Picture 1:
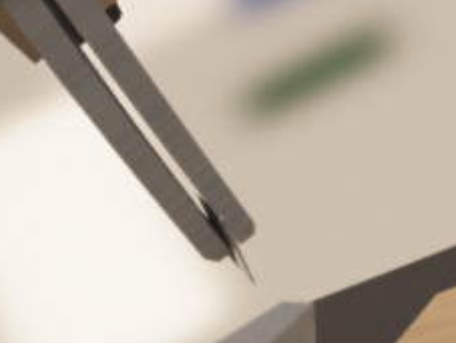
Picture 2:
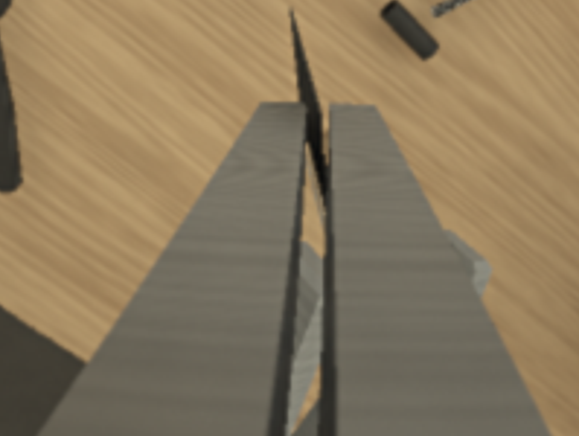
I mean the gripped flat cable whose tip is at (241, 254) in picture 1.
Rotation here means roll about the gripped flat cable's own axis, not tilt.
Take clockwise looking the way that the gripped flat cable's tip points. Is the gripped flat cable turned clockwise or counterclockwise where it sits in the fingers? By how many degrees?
13° counterclockwise

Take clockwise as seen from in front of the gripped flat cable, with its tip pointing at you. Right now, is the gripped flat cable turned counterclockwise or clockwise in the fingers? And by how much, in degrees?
13° clockwise
